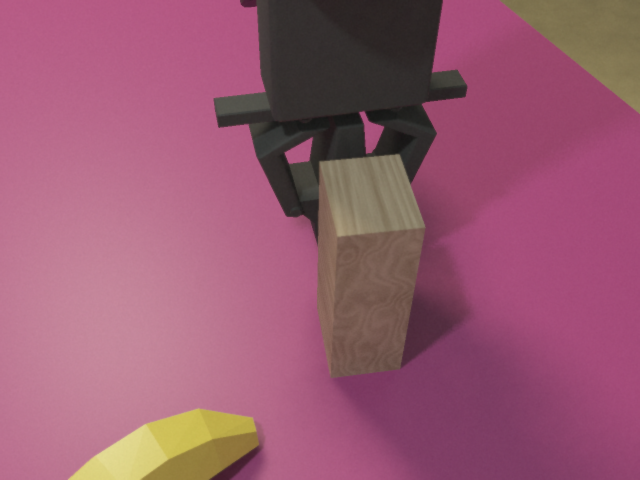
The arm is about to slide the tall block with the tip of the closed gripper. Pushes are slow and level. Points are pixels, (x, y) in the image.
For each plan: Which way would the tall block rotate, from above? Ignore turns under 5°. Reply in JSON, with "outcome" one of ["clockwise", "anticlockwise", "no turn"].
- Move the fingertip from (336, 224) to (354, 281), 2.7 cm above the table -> {"outcome": "no turn"}
